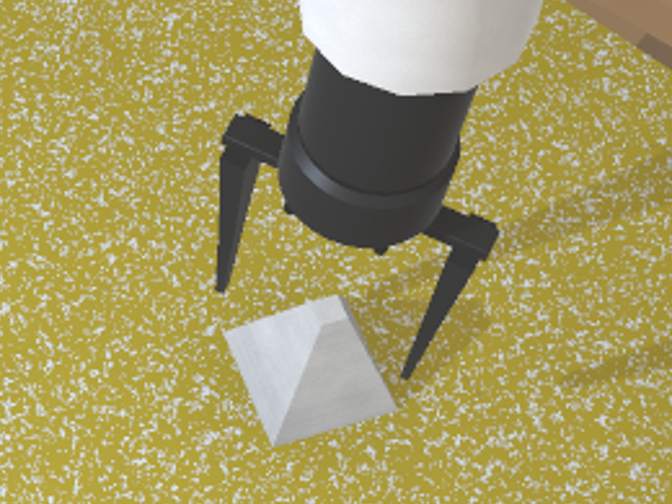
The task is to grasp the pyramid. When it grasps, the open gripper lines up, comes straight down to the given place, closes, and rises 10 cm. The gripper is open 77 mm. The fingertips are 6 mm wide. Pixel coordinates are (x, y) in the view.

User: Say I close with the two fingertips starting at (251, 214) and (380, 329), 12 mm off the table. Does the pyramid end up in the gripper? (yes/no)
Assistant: no
